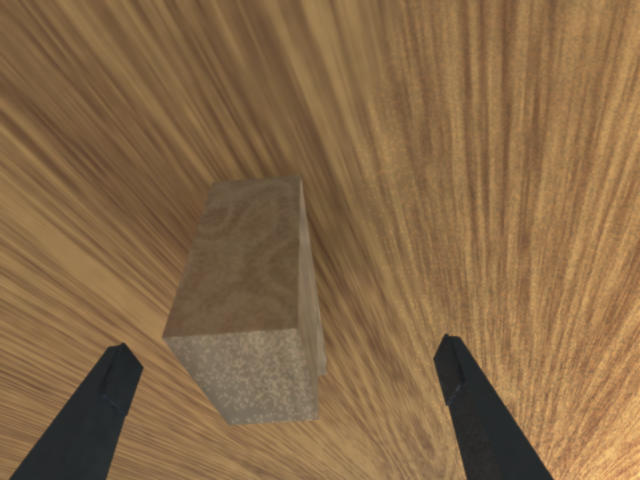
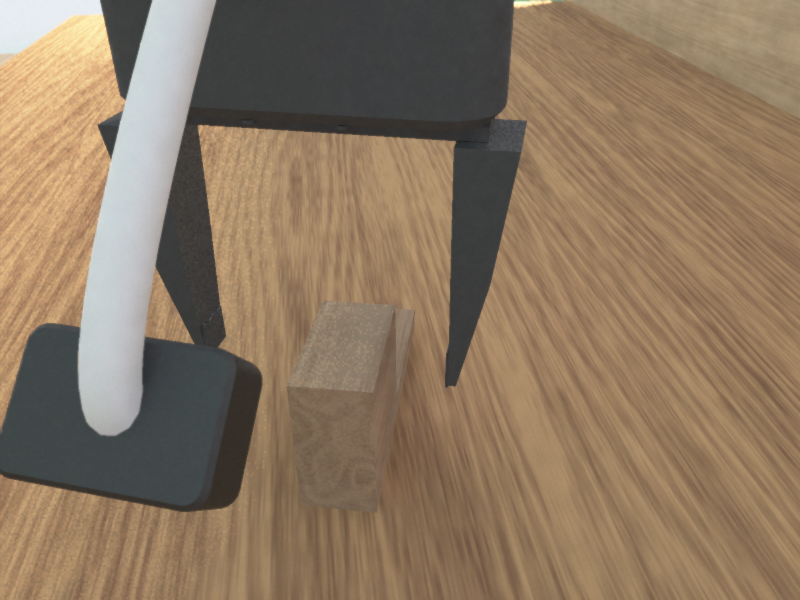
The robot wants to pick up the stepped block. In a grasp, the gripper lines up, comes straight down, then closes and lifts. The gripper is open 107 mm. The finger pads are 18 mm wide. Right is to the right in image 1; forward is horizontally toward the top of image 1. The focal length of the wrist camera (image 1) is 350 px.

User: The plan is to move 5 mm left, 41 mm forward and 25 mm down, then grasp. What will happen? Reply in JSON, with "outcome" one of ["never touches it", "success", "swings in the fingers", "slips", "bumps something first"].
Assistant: {"outcome": "success"}

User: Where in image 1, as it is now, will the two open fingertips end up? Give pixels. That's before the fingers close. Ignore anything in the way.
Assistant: (99, 221) and (430, 213)

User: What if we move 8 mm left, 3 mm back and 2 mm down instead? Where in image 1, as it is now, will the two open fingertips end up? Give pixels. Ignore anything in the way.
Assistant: (117, 354) and (413, 346)

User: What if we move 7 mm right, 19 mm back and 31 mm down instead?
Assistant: (190, 311) and (425, 305)

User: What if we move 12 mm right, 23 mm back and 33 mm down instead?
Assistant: (204, 312) and (433, 306)

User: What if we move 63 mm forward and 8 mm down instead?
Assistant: (49, 196) and (490, 187)

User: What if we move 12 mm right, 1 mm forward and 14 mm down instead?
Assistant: (178, 318) and (459, 311)

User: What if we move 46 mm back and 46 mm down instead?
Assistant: (196, 315) and (395, 310)

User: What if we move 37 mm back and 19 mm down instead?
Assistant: (178, 355) and (408, 348)

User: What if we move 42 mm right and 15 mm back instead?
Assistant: (261, 371) and (536, 363)
